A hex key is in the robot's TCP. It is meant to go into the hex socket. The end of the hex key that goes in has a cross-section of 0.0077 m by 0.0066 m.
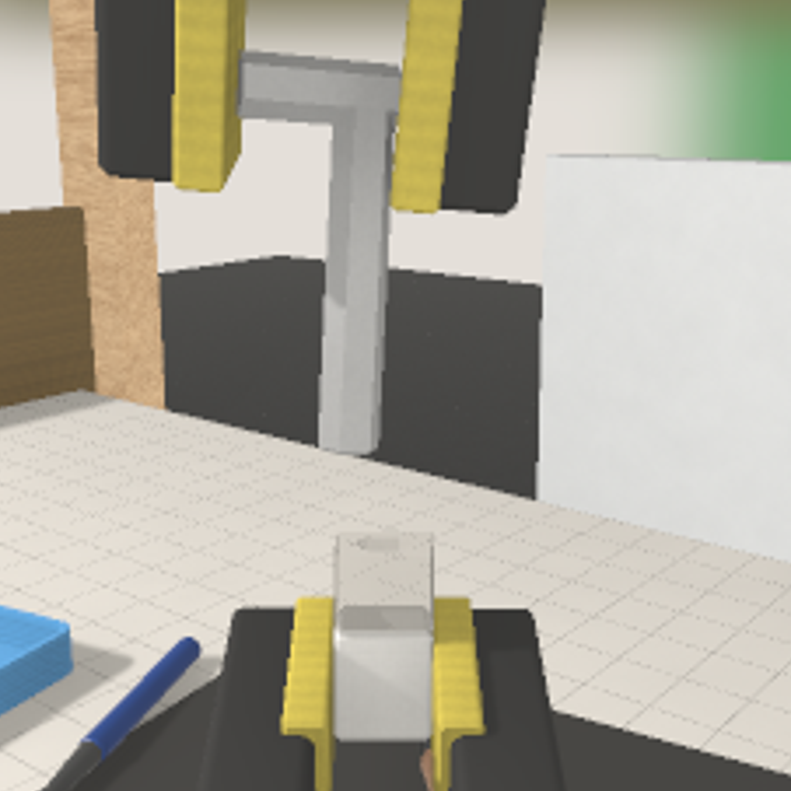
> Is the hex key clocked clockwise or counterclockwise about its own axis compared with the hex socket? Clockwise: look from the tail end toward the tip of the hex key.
Counterclockwise

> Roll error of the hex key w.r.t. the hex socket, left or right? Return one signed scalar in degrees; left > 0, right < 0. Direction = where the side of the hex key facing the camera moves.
-15

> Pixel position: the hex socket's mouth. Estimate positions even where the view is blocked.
(384, 544)

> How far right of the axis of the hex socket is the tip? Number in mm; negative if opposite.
-4.7

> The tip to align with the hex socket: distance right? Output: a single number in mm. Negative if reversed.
4.7

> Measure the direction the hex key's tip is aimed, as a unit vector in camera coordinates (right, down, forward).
[-0.05, 0.99, 0.12]

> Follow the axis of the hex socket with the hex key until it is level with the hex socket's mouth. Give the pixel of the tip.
(347, 568)

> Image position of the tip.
(348, 450)

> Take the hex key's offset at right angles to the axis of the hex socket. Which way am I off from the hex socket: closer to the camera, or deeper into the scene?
Closer to the camera.

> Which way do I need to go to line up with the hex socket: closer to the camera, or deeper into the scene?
Deeper into the scene.

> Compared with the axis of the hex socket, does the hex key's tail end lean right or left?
Right

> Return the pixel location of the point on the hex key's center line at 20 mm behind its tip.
(356, 287)
